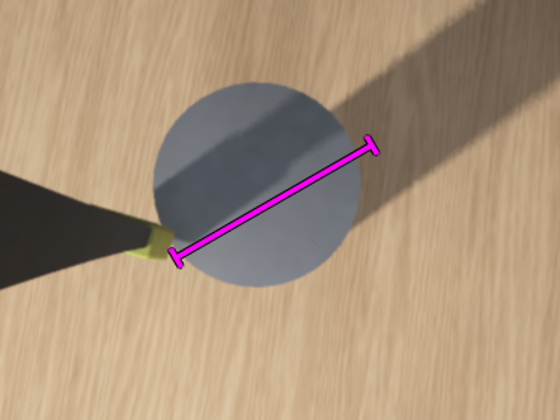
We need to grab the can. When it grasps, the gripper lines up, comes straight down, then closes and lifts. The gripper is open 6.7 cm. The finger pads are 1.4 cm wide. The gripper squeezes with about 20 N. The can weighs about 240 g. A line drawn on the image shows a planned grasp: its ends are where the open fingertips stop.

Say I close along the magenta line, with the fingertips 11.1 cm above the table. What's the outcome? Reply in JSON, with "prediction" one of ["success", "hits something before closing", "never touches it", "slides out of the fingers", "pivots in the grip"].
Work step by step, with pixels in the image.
Open fingertips: (175, 257) and (371, 145)
Way in: clear.
The fingers overlap it by 2.3 cm from their tips.
Width at the pads: 5.2 cm
Once gripped, the pads press on it head-on.
Weight: about 240 g
Center of mass: (260, 210), 0.4 cm horizontally from the middle of where it's gripped
The pads can hold that.
Answer: {"prediction": "success"}
